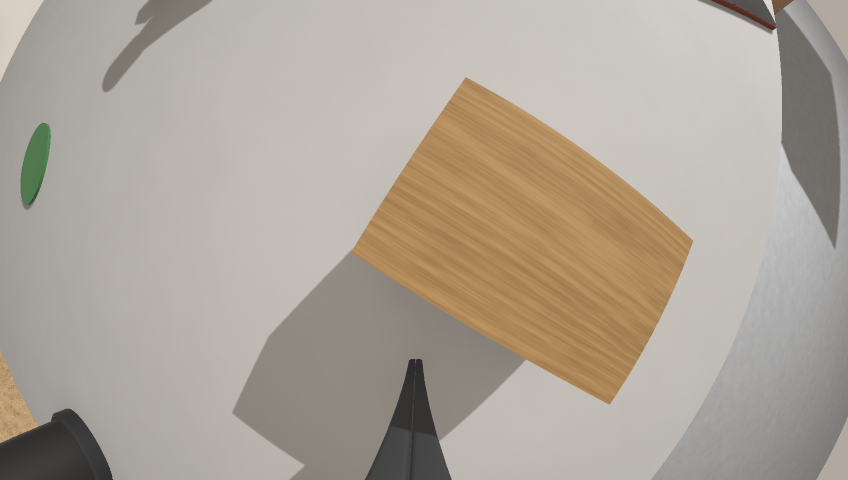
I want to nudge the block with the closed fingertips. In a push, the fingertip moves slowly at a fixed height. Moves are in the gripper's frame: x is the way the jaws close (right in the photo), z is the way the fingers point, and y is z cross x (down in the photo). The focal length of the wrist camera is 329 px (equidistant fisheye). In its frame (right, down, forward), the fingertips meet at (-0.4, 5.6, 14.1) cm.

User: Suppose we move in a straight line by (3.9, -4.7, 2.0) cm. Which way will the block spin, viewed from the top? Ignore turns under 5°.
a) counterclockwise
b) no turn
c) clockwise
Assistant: b

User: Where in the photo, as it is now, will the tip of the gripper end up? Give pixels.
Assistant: (502, 248)

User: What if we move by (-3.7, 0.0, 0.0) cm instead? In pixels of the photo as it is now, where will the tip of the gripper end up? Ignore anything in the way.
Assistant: (336, 360)

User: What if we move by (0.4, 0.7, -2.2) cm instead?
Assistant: (423, 410)

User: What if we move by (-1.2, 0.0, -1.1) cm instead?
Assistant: (387, 379)
